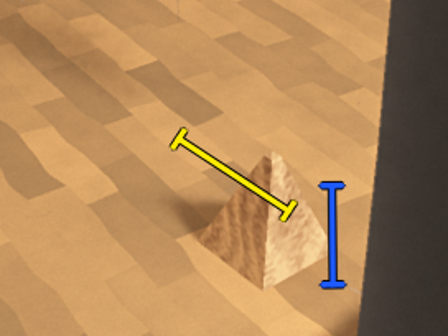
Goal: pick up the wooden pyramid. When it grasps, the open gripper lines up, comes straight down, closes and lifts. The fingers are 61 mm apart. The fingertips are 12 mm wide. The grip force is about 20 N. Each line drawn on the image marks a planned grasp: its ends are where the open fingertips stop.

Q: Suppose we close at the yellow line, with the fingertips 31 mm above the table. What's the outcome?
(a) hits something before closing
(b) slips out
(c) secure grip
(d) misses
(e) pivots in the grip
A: c
